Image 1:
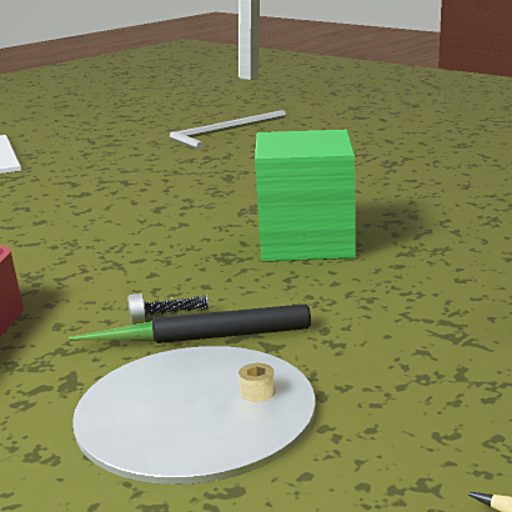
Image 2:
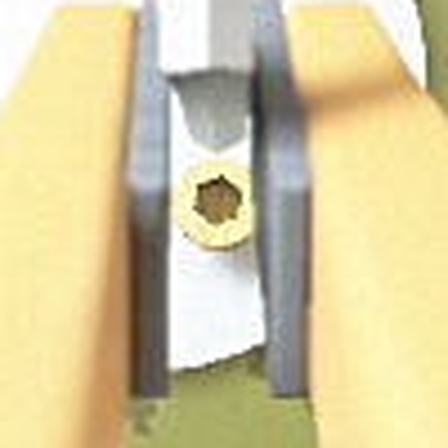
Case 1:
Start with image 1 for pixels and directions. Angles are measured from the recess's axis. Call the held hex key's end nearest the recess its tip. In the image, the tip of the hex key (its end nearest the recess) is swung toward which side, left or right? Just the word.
left

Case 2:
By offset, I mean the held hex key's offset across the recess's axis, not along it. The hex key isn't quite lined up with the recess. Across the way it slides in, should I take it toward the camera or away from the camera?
away

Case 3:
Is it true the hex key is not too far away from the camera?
Yes

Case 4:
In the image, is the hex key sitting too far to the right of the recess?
Yes

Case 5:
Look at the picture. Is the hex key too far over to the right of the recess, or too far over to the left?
right

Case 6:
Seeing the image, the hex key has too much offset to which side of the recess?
The right
